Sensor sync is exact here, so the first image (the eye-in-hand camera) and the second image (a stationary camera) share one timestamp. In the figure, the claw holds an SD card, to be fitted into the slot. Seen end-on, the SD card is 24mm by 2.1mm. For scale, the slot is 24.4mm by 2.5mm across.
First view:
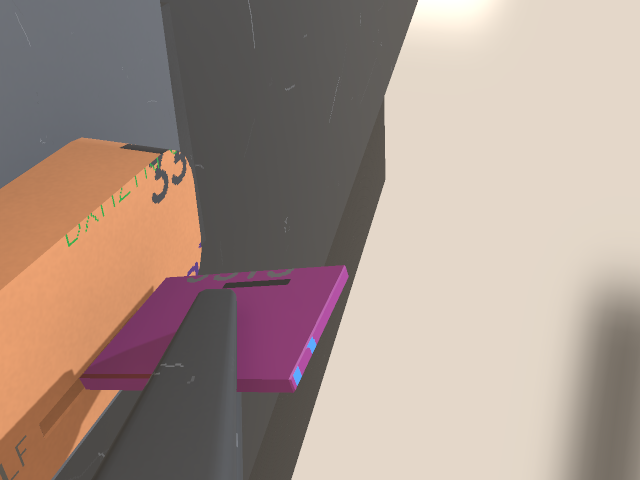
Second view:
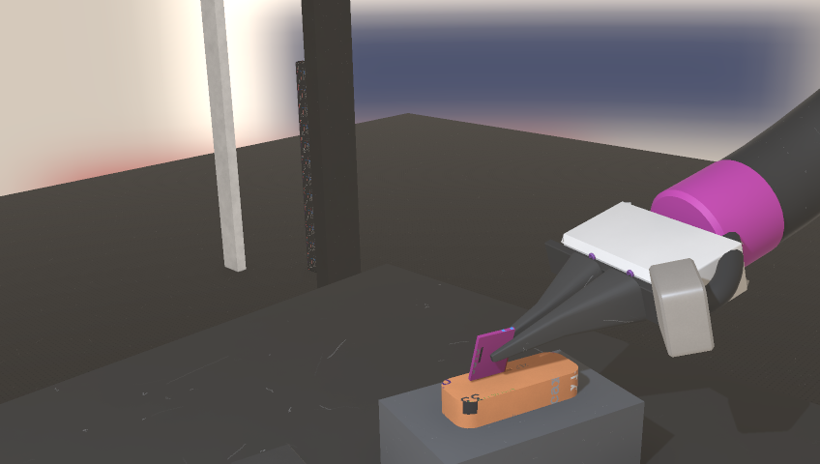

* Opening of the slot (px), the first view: (96, 366)
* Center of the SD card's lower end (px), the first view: (128, 328)
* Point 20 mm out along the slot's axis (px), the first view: (223, 396)
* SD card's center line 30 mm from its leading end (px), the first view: (309, 322)
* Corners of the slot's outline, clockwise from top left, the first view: (138, 309), (141, 321), (45, 436), (41, 423)
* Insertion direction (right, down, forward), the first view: [-0.96, -0.16, 0.24]
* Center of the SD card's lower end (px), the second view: (486, 375)
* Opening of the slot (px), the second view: (494, 373)
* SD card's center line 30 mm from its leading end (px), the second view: (495, 334)
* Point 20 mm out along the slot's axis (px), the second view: (494, 342)
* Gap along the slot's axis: 1.7 mm
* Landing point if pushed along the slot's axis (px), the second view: (486, 378)
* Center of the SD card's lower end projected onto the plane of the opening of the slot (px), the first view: (118, 326)

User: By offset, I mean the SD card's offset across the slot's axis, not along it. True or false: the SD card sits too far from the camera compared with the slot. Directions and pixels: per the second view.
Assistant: False

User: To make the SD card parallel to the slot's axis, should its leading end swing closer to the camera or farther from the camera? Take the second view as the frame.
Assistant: Closer

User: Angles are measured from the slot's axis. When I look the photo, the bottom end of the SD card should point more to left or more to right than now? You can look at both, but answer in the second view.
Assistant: right

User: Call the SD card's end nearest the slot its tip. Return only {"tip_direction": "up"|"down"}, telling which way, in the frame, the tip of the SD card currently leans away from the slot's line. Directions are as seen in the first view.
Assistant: {"tip_direction": "down"}

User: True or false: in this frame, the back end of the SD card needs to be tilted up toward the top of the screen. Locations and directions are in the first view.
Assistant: False
